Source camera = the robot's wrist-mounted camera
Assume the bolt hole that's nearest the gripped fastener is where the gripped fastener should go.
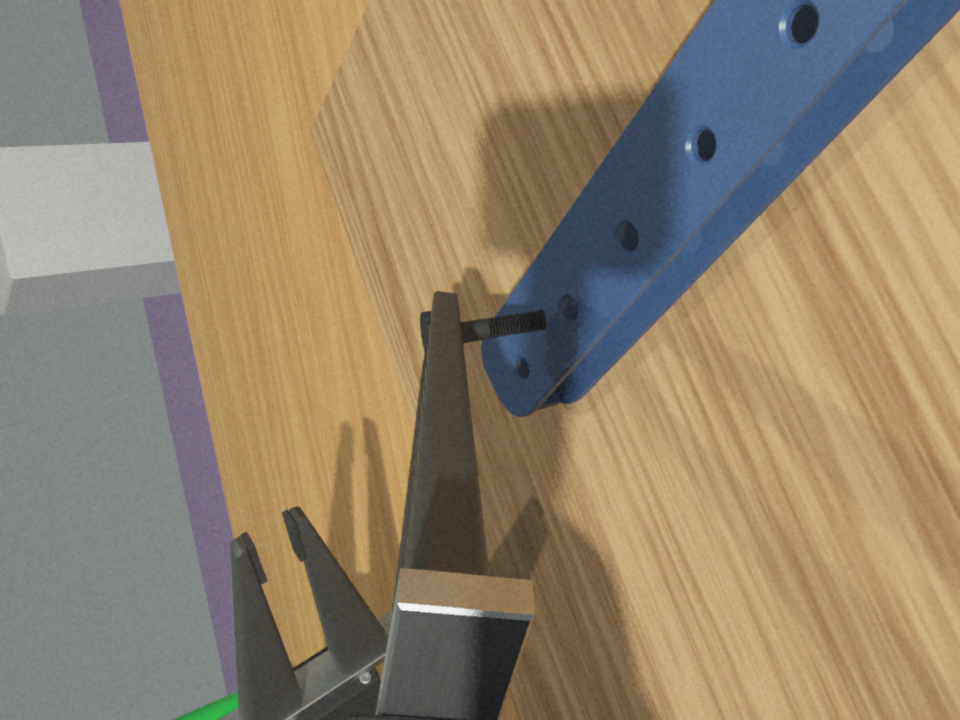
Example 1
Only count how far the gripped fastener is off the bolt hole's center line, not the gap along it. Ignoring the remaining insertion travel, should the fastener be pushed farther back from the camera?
No.
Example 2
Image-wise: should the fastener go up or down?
Up
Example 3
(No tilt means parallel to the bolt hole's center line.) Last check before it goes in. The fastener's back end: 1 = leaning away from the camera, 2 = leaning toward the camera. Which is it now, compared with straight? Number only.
1
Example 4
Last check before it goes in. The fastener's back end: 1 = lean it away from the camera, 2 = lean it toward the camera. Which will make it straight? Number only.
2
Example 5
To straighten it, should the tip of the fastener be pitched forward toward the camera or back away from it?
The tip should be pitched back away from the camera.
